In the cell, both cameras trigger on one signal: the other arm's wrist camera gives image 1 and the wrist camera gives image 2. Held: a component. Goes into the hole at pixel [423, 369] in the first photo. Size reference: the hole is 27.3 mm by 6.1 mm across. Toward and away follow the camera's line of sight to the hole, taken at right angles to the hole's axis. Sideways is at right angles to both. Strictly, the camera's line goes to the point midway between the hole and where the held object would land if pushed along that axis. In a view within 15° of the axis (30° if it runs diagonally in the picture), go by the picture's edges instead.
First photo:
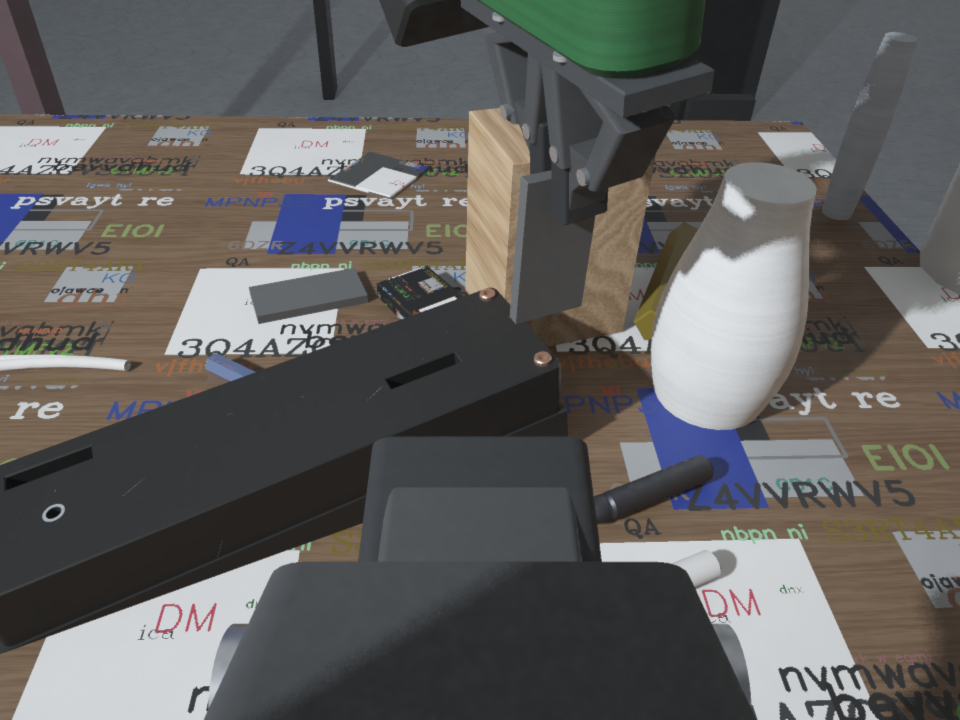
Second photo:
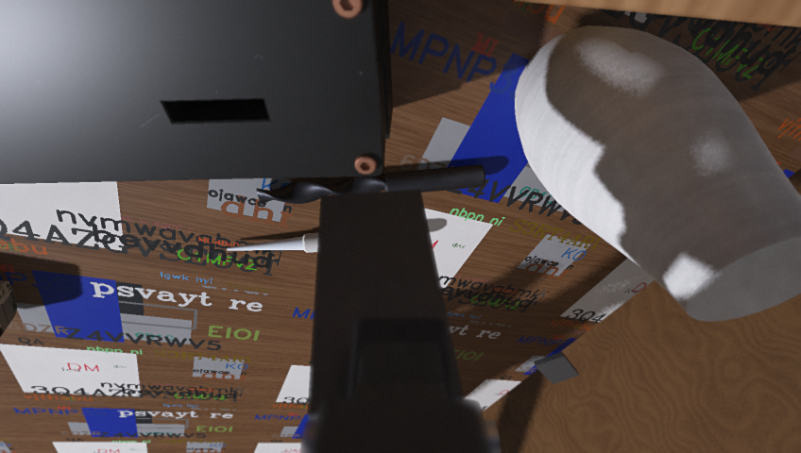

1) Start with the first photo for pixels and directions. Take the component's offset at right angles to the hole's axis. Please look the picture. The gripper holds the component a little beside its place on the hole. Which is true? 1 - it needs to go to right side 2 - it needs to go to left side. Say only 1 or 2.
2

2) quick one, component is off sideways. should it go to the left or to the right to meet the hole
to the left

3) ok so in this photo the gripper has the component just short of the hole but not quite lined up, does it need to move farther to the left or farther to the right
farther to the left

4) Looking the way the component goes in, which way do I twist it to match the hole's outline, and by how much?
Counterclockwise, 2°

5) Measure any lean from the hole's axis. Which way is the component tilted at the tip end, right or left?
Left

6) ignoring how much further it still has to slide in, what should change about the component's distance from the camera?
make it closer
